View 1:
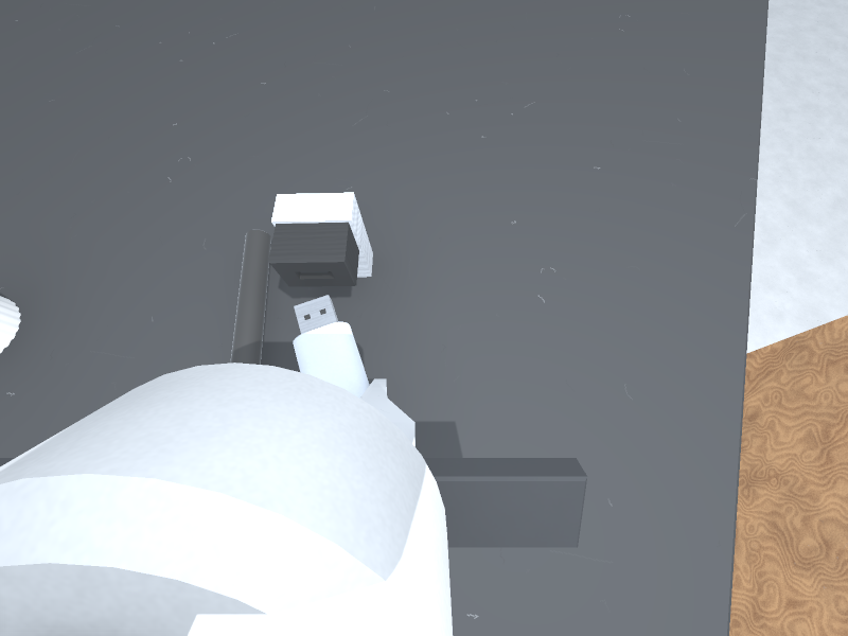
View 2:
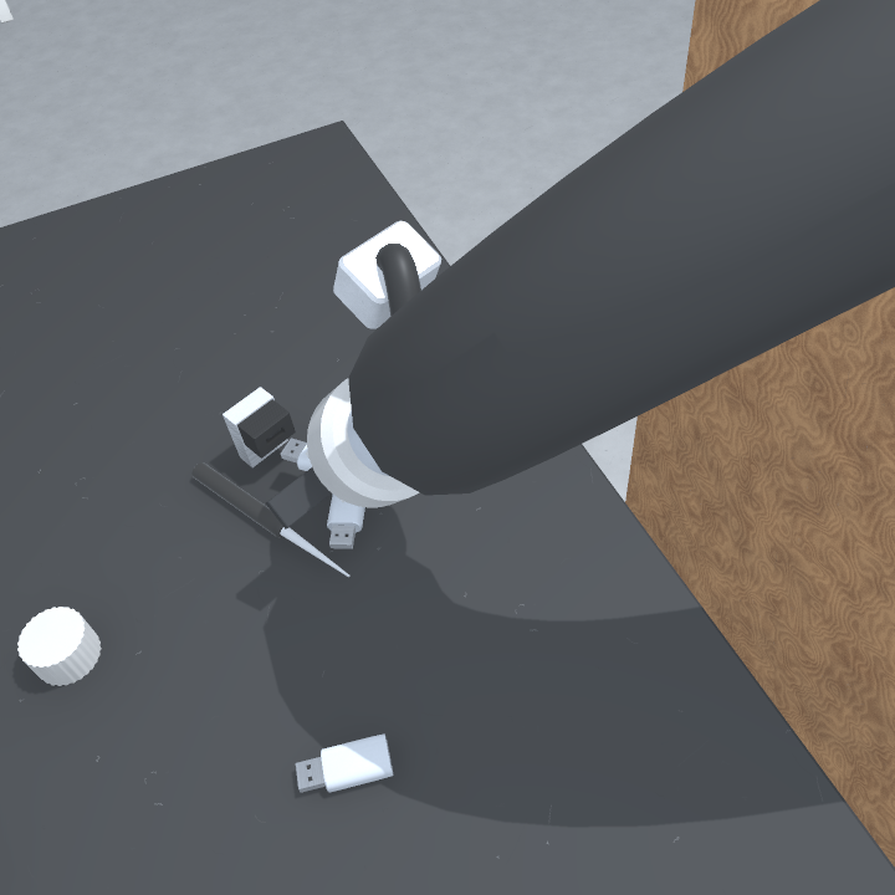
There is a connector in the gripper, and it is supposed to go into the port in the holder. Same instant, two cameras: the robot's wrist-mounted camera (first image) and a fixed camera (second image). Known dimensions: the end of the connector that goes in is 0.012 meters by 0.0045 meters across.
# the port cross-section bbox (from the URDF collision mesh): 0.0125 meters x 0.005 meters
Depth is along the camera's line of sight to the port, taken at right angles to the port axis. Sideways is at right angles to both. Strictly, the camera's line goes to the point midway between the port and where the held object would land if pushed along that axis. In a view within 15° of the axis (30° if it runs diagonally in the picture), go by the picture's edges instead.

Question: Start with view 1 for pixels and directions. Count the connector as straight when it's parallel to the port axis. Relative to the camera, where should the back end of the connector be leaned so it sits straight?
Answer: Away from the camera
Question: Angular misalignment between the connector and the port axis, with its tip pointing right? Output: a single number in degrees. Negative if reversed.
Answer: -20
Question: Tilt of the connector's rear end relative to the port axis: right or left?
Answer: right
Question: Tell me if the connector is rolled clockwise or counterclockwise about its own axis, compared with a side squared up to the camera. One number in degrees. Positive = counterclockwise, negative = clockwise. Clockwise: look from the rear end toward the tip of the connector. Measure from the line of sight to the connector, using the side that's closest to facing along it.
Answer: 9
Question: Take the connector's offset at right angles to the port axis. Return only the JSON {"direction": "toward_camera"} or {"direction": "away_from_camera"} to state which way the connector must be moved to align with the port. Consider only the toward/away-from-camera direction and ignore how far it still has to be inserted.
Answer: {"direction": "toward_camera"}
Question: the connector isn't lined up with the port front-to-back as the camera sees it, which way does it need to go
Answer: forward, toward the camera
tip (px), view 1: (312, 302)
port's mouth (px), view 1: (314, 275)
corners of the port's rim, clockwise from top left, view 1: (294, 271), (331, 271), (335, 278), (299, 279)
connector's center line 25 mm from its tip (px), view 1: (332, 369)
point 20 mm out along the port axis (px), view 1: (307, 329)
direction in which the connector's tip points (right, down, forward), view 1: [-0.36, -0.85, 0.37]
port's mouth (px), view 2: (275, 435)
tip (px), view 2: (286, 448)
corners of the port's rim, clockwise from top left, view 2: (265, 439), (283, 426), (285, 432), (267, 445)
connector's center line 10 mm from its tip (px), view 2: (302, 452)
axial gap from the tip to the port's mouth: 9.0 mm
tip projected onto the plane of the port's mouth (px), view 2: (276, 439)
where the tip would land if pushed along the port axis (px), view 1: (316, 279)
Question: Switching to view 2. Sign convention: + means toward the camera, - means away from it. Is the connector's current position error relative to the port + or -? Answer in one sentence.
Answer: The error is -.
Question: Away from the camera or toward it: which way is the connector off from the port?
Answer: away
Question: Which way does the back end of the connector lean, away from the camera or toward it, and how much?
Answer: Away from the camera, 8 degrees.
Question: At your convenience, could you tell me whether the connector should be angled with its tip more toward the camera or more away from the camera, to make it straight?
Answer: Away
